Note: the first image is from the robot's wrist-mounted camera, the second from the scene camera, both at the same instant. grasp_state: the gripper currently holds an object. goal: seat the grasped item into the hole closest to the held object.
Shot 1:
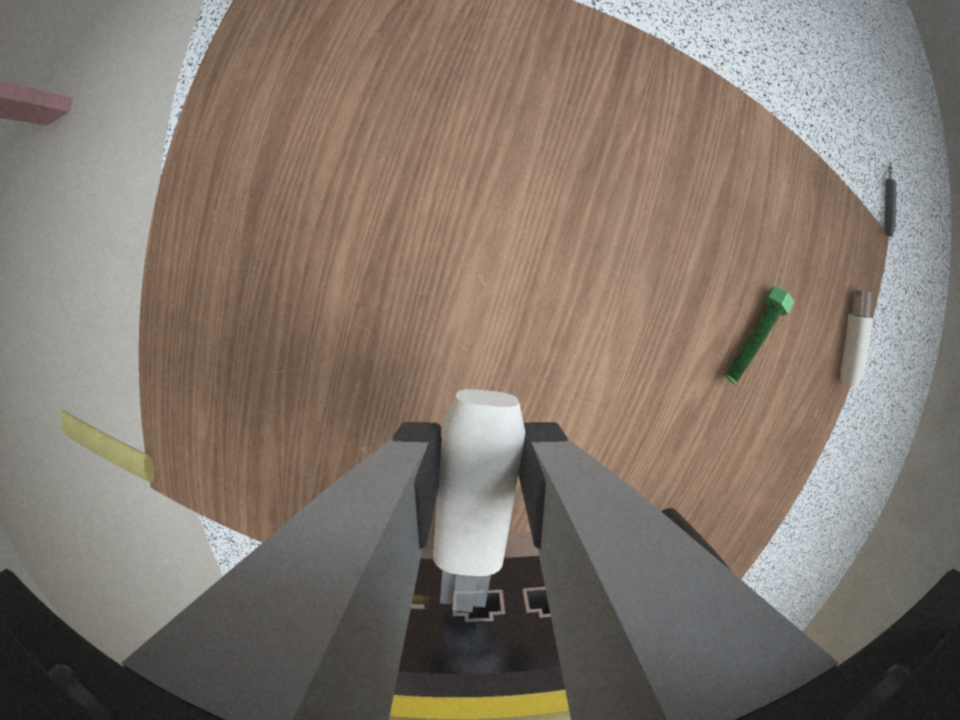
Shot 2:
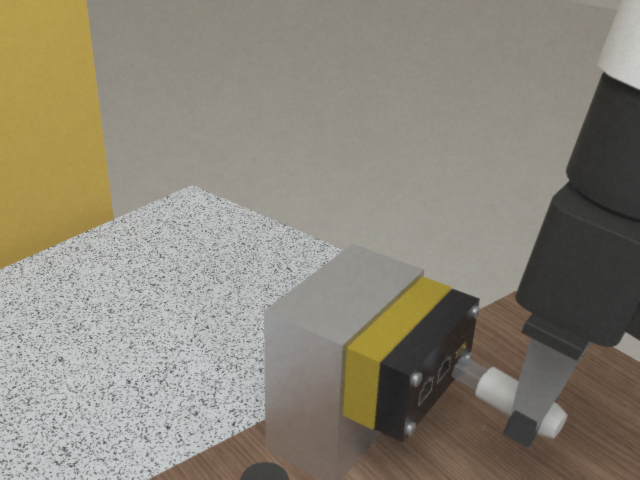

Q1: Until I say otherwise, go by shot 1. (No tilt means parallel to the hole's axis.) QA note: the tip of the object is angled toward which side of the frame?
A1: Left
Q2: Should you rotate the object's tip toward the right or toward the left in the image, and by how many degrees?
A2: Toward the right, 6°
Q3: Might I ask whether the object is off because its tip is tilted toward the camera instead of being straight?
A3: Yes
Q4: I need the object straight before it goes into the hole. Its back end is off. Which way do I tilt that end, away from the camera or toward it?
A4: Toward the camera.
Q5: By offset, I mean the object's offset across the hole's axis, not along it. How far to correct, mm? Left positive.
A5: -4.2 mm
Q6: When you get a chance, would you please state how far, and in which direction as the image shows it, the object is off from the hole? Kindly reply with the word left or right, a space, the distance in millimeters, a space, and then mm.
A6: left 4.2 mm
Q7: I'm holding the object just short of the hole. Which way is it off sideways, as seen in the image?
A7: Left.
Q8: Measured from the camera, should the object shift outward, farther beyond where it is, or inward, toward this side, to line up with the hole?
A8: Outward
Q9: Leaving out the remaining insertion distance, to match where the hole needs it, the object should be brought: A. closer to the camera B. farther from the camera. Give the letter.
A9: B
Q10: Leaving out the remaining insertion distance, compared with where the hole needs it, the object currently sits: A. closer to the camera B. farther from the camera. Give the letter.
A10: A
